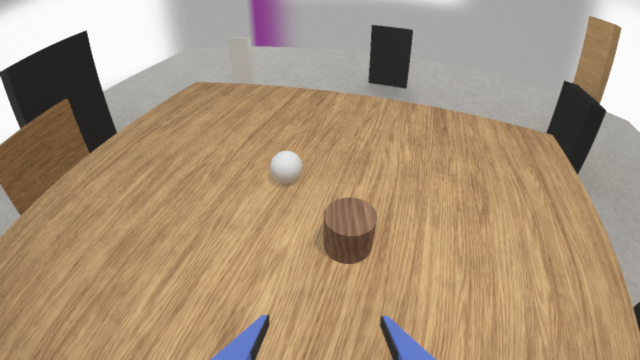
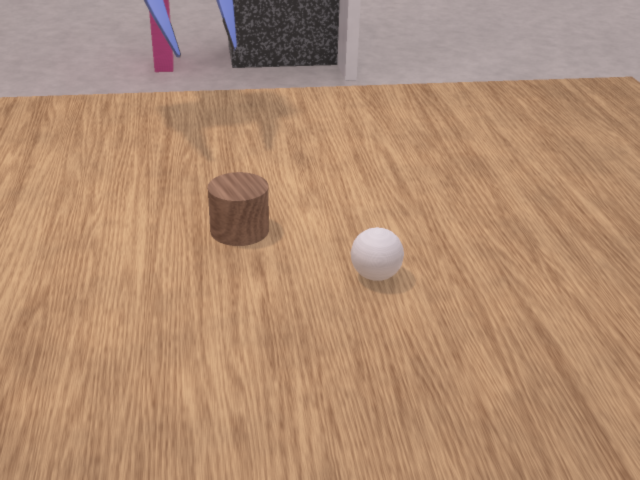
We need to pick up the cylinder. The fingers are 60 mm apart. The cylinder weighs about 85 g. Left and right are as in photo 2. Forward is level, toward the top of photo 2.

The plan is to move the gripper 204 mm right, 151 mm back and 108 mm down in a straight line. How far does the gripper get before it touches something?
All the way
